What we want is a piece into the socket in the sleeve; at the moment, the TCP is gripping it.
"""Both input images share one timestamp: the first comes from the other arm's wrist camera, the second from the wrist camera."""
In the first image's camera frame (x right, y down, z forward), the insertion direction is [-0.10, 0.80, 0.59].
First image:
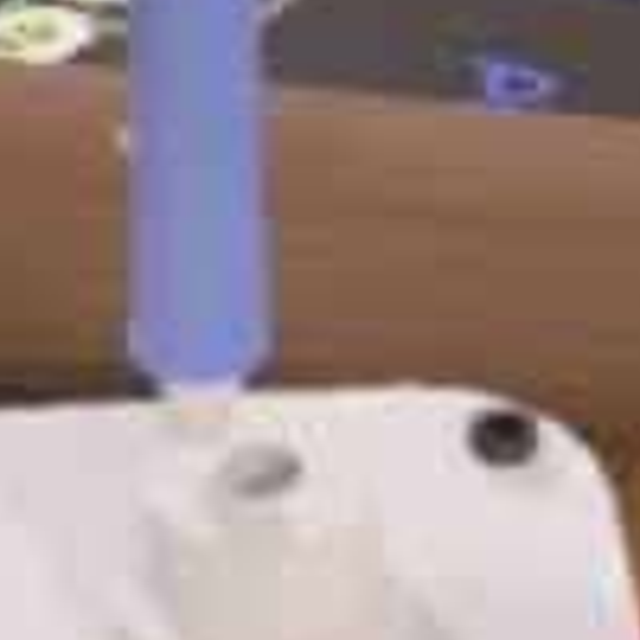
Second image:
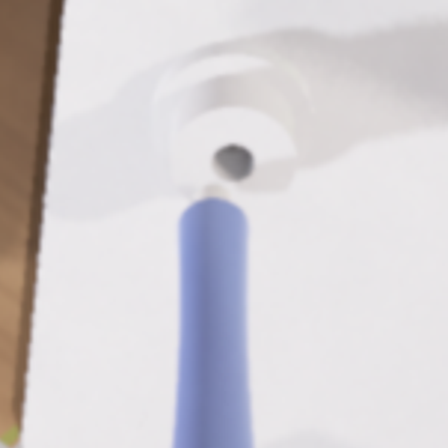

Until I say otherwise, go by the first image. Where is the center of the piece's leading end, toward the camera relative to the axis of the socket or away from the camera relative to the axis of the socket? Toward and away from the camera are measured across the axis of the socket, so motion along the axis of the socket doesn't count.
Away
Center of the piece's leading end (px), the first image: (201, 430)
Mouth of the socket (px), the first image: (261, 469)
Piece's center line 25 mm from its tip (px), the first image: (193, 23)
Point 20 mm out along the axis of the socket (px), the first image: (259, 153)
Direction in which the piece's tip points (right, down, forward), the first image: [-0.10, 0.80, 0.59]
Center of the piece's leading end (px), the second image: (213, 195)
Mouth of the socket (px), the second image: (233, 163)
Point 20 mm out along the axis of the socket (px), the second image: (235, 283)
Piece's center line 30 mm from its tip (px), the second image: (213, 393)
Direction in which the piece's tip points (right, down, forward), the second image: [0.00, -0.54, 0.84]
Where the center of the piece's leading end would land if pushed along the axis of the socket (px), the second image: (213, 187)
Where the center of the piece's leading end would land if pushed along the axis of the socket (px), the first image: (201, 453)
